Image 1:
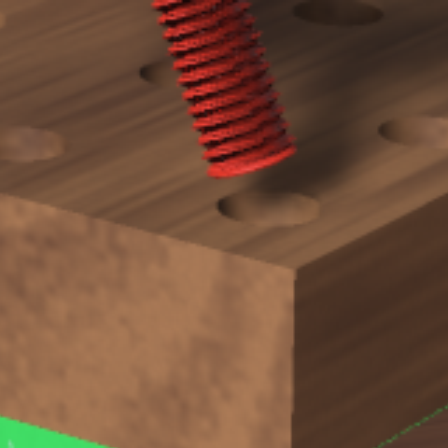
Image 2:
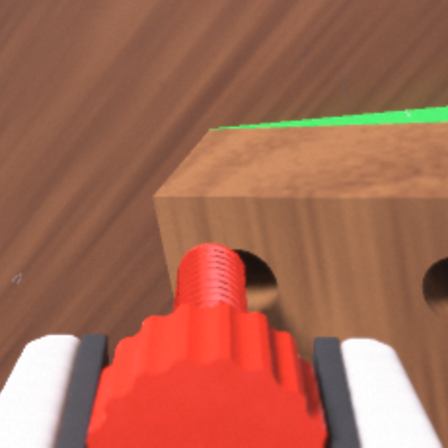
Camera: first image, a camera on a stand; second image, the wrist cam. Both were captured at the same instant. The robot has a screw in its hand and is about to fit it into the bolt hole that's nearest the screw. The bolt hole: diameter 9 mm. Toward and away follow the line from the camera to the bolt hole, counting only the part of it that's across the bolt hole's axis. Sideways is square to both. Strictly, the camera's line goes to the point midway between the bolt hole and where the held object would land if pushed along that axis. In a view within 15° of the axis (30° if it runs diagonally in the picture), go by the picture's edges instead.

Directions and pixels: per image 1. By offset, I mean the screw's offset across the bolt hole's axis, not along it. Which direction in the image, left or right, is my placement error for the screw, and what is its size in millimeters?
Left, 1 mm

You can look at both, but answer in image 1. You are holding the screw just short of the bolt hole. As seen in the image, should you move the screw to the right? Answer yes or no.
Yes

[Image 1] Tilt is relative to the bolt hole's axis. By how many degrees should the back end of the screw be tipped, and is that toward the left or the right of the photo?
19.1°, toward the right.

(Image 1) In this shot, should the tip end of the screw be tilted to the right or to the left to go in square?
It should be tilted to the left.

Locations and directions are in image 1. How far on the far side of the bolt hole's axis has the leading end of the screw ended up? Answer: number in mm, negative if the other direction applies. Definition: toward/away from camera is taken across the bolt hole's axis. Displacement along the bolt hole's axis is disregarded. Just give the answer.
-4

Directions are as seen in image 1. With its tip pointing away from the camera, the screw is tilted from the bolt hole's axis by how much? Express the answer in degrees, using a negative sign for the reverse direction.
-9.2

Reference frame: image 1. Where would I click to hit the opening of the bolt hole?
x=269, y=207

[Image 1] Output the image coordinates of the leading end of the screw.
x=253, y=163

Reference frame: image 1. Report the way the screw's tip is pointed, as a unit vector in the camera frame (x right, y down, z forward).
[0.27, 0.90, 0.35]

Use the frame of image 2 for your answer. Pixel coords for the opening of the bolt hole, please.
x=242, y=282

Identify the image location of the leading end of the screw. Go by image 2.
x=210, y=274

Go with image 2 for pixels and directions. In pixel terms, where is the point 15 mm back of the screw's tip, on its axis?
x=209, y=354

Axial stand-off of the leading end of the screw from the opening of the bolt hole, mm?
5 mm

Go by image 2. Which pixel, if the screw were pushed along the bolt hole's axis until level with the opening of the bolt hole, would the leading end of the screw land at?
x=226, y=248

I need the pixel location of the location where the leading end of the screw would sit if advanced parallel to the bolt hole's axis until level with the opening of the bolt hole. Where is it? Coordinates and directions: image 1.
x=252, y=225

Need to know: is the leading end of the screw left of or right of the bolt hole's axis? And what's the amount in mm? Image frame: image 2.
4 mm left

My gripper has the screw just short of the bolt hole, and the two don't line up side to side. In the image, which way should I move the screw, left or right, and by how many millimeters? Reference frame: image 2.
Right, 4 mm

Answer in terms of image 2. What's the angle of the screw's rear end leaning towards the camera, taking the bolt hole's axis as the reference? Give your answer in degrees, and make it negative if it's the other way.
15.0

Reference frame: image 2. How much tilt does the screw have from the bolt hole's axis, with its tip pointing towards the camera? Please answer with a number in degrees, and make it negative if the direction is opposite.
-15.0
